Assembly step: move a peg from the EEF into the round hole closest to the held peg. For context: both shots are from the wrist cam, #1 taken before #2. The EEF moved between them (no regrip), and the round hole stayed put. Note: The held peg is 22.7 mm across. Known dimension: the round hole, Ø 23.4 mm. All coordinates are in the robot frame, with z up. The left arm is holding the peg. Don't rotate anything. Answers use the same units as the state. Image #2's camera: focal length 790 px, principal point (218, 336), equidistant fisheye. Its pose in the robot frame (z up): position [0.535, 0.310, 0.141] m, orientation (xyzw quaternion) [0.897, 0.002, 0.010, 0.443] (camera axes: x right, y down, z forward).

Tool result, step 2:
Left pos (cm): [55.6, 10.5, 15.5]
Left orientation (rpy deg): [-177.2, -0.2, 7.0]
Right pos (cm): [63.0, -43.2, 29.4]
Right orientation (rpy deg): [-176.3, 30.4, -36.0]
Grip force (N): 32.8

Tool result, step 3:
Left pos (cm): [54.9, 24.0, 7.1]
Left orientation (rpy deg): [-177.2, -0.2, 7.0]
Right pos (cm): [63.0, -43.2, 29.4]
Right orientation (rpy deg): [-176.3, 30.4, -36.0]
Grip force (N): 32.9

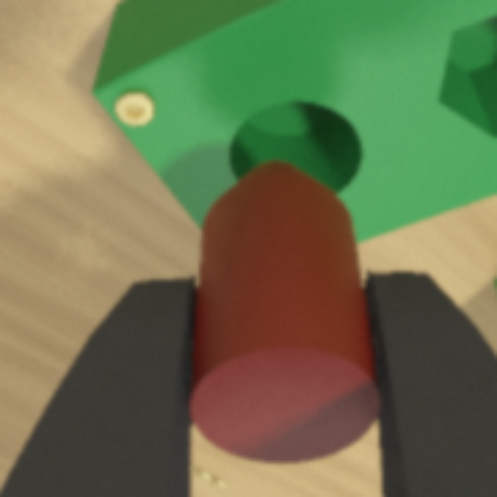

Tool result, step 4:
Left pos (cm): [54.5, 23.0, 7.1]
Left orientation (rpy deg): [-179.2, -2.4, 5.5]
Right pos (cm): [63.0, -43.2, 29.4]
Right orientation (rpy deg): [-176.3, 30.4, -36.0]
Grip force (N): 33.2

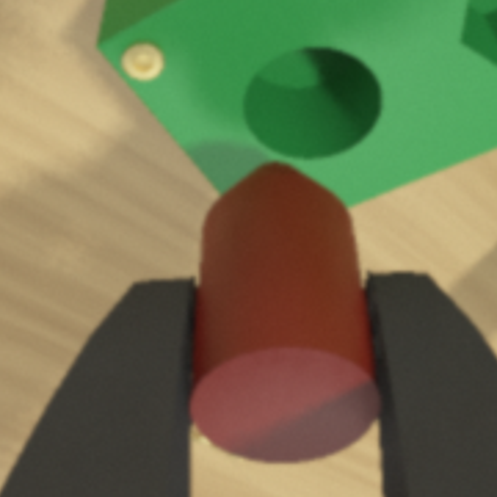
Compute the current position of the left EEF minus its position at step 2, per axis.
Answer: [-1.1, 12.5, -8.4]
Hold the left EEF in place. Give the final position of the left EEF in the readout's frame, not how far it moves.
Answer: [54.5, 23.0, 7.1]
